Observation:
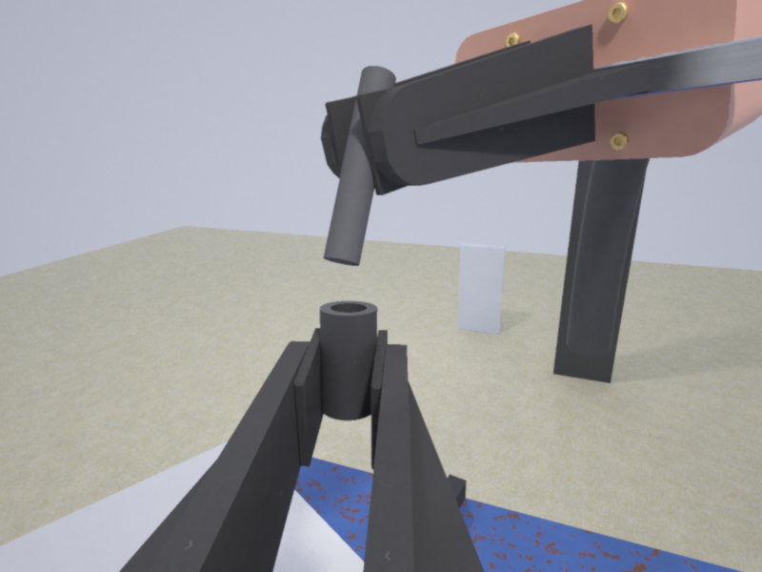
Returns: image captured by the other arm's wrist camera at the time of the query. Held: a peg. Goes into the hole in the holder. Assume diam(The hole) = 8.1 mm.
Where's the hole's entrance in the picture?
(348, 307)

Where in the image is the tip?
(341, 261)

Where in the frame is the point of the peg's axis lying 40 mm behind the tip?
(376, 87)

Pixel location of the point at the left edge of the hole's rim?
(330, 307)

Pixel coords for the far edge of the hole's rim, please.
(348, 303)

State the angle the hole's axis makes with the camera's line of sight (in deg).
75°

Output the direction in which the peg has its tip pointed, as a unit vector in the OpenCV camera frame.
[-0.19, 0.98, -0.10]

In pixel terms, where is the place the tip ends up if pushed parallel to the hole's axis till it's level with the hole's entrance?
(341, 309)

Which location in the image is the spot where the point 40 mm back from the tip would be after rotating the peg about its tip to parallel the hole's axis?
(340, 60)

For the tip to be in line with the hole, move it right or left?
right

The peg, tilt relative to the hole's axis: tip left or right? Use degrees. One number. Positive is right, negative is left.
-11

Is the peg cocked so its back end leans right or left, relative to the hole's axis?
right

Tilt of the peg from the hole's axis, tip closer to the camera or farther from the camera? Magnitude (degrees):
closer, 17°
